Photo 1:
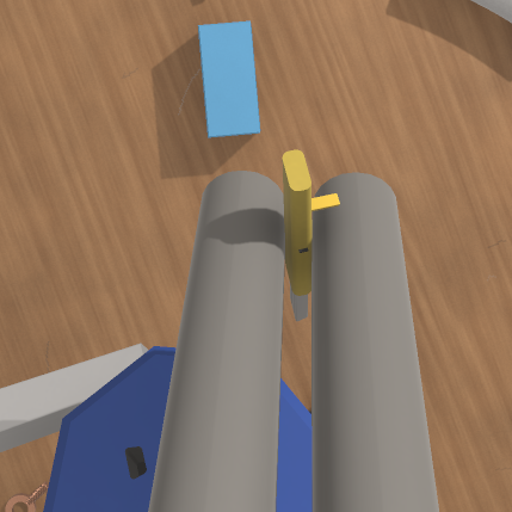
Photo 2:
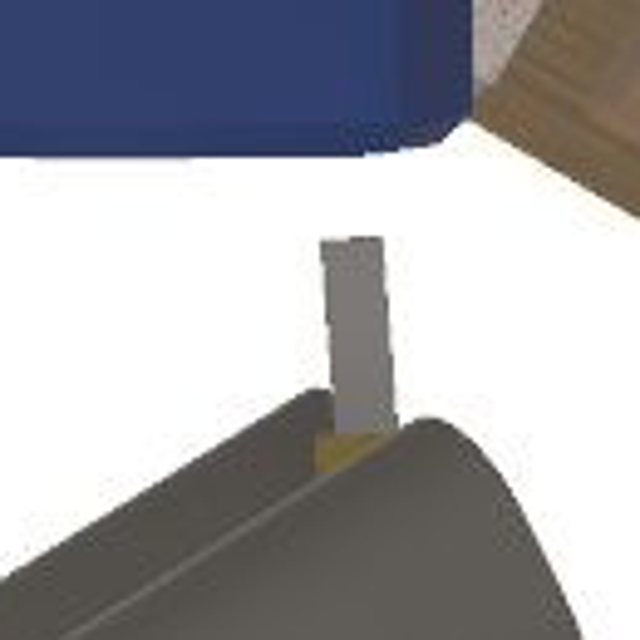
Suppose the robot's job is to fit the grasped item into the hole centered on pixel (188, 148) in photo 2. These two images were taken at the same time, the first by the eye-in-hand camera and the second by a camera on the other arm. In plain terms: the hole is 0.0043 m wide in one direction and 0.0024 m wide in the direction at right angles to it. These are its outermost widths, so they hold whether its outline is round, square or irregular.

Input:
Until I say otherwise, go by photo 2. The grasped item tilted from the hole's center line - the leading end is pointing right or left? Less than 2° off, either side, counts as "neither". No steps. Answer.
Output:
left

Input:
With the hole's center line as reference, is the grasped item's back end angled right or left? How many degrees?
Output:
right, 4°

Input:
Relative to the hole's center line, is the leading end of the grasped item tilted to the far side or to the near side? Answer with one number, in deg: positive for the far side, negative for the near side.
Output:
-1

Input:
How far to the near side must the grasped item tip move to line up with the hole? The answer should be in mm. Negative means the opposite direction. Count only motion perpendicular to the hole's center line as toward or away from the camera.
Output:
28.5

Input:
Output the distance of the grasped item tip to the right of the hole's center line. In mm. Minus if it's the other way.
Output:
8.6

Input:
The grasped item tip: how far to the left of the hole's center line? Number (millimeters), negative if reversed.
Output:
-8.6

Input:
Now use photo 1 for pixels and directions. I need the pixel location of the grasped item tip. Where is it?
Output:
(299, 308)

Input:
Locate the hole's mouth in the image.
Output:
(136, 461)

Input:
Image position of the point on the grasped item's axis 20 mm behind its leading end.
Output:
(298, 245)

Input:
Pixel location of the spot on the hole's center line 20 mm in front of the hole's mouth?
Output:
(111, 431)

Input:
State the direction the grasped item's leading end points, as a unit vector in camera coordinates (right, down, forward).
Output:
[0.01, 0.58, 0.82]

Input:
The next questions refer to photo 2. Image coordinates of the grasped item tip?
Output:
(348, 238)

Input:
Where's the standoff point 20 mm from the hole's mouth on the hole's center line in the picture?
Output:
(191, 545)

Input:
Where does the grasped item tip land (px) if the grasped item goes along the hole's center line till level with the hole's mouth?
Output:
(347, 129)

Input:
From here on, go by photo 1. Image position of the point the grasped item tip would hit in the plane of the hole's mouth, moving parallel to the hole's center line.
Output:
(299, 322)

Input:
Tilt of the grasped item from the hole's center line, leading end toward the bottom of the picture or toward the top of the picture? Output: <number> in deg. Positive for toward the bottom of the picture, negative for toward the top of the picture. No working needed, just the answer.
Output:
4

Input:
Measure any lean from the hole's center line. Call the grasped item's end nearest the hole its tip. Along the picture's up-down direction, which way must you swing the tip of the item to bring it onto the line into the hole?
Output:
Upward
